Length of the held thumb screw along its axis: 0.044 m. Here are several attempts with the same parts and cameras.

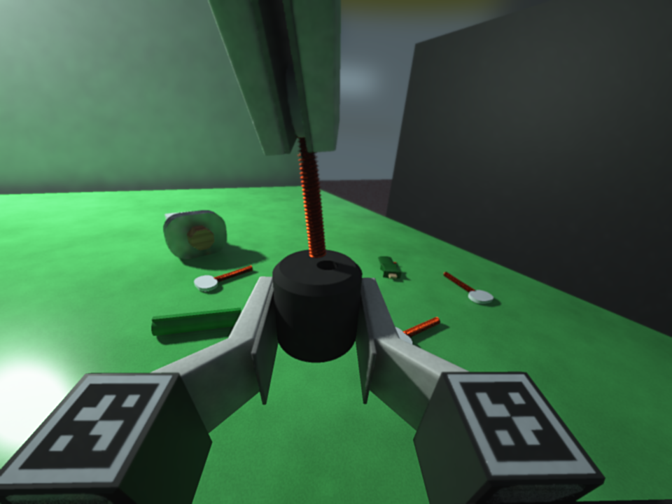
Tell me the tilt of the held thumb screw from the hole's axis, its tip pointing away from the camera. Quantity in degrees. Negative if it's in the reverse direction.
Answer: 0
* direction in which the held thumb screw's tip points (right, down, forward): [0.07, 0.91, 0.42]

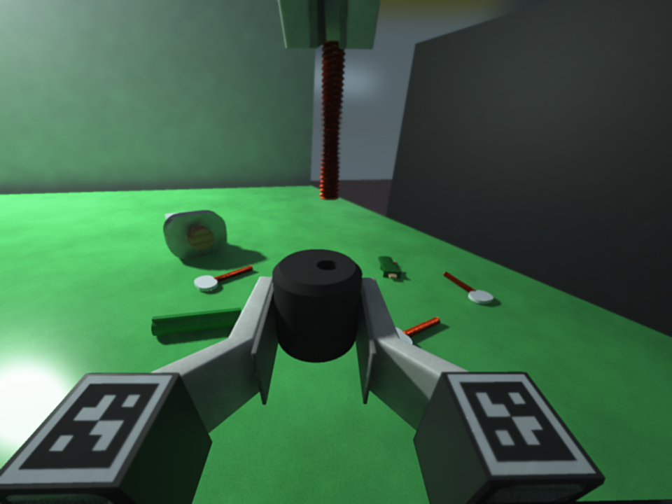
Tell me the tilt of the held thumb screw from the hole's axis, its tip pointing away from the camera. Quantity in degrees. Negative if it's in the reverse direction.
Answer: 0
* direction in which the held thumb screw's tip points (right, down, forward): [-0.03, 0.91, 0.42]

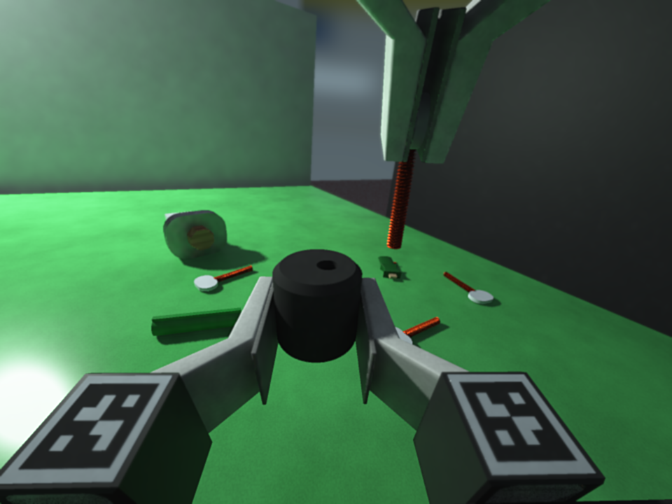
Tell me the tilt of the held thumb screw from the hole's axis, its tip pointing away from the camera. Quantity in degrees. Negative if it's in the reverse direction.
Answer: 0
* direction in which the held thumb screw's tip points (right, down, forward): [-0.03, 0.91, 0.42]

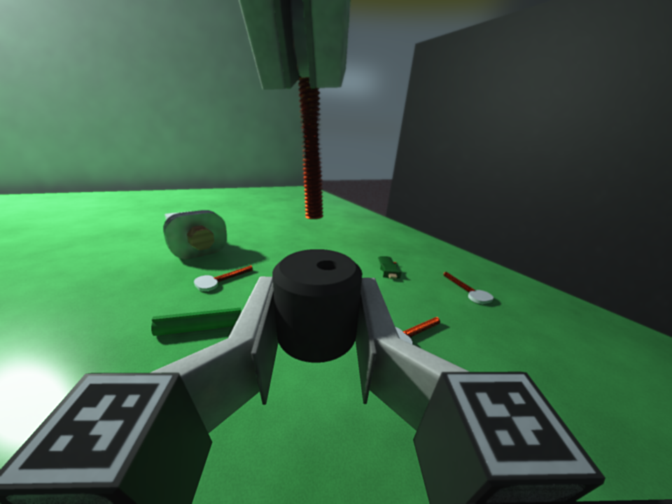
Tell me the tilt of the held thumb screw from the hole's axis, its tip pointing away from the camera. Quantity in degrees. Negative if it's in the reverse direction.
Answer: 0
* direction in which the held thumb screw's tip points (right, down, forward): [0.01, 0.91, 0.42]

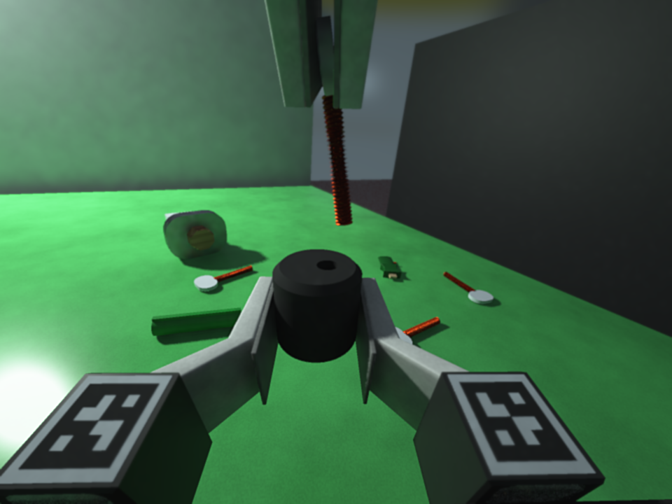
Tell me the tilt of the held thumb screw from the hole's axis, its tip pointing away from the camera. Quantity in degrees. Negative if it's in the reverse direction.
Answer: -4
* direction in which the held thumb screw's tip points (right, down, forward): [0.11, 0.93, 0.35]

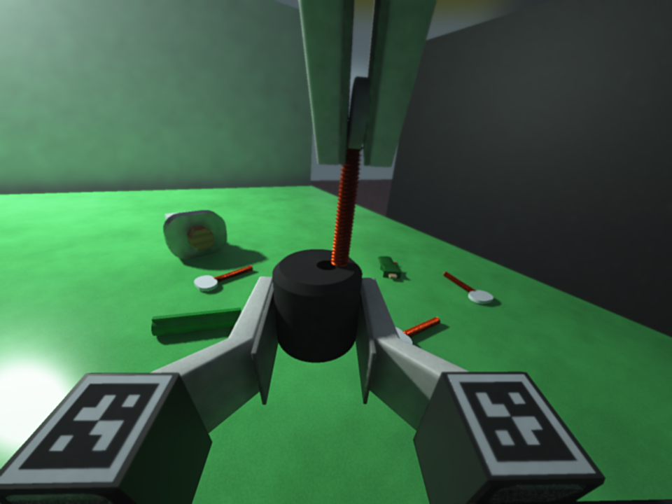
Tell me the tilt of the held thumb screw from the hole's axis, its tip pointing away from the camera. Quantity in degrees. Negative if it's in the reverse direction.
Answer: 0
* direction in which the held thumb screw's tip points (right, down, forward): [-0.09, 0.90, 0.43]

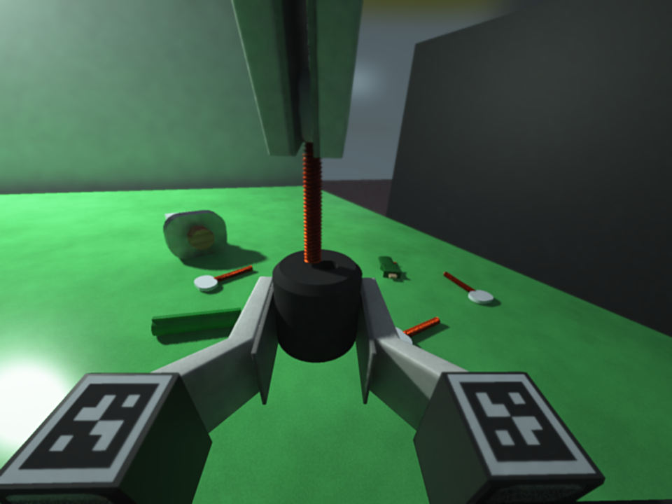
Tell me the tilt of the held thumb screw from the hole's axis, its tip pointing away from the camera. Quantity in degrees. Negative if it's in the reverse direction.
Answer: 0
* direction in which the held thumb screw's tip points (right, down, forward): [-0.03, 0.91, 0.42]

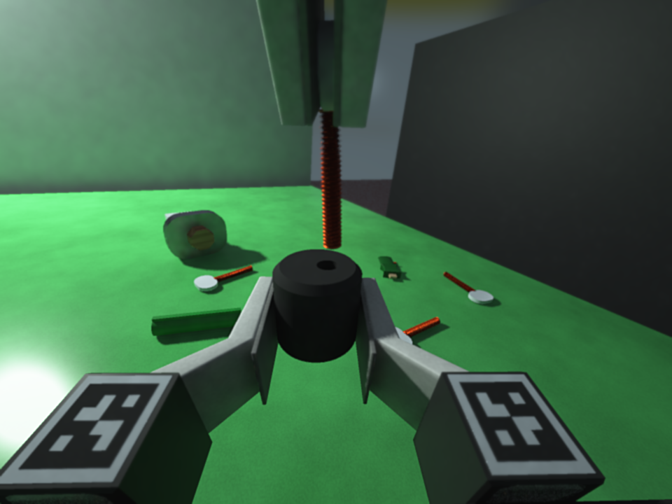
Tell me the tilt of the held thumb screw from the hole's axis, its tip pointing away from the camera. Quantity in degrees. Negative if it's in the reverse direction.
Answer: 1
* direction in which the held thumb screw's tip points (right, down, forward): [0.02, 0.90, 0.45]
